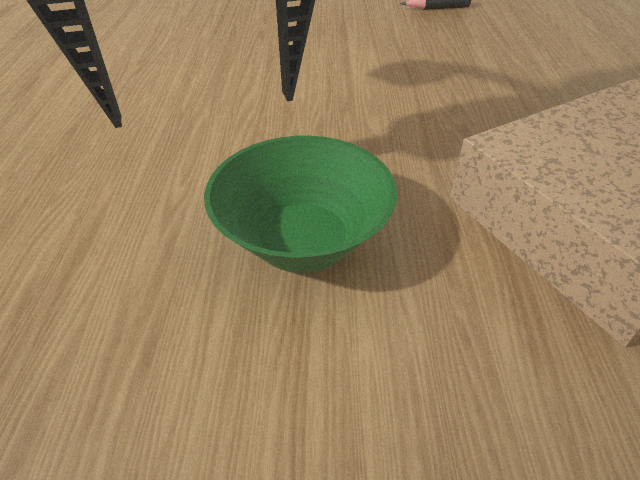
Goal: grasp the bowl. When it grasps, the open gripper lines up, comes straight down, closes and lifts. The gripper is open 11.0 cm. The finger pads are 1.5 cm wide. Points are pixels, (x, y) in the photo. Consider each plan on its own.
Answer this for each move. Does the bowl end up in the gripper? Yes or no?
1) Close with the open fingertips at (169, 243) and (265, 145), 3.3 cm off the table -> No
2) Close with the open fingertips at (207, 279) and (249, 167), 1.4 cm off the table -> No
